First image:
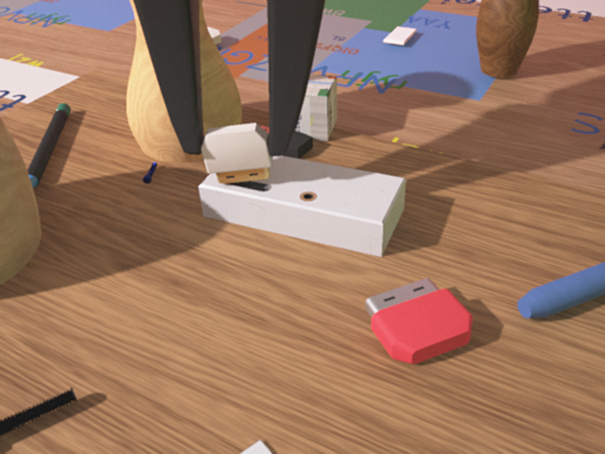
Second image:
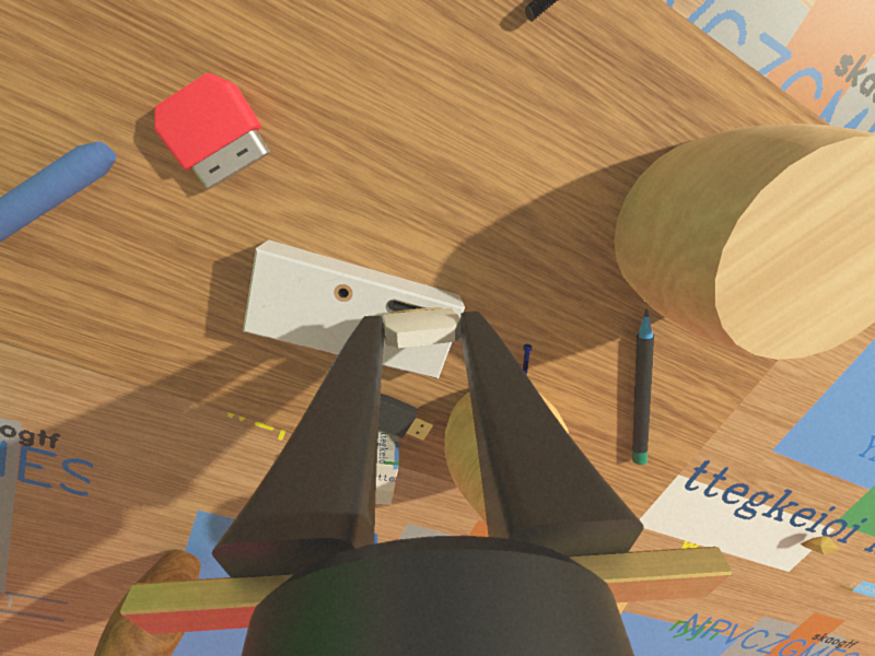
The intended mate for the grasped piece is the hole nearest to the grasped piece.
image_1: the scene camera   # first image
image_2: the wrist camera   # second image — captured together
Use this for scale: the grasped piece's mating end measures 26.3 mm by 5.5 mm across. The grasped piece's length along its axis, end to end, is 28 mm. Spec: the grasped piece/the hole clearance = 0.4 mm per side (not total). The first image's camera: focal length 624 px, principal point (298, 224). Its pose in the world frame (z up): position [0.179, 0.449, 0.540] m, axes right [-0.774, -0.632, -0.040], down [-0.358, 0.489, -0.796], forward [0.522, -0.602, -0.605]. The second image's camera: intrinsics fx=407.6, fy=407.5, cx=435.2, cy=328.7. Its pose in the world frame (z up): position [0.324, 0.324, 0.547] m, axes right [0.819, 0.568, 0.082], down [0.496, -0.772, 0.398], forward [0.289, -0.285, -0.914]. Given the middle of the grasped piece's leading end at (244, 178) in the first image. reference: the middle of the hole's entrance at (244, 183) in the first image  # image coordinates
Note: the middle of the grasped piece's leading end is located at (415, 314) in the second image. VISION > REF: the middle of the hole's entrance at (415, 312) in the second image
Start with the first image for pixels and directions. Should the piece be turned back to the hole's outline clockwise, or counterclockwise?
clockwise
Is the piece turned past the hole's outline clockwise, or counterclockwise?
counterclockwise
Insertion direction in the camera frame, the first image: [0.04, 0.80, 0.60]
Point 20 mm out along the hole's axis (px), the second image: (417, 330)
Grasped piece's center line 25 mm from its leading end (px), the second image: (425, 334)
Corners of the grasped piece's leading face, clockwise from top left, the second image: (386, 311), (443, 306), (443, 317), (387, 323)
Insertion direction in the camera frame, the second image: [-0.08, -0.40, 0.91]
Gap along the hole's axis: 3.1 mm
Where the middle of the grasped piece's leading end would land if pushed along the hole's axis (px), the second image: (415, 312)
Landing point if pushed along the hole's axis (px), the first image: (244, 183)
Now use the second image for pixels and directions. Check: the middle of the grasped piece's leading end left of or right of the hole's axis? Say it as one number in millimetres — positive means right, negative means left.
0.0
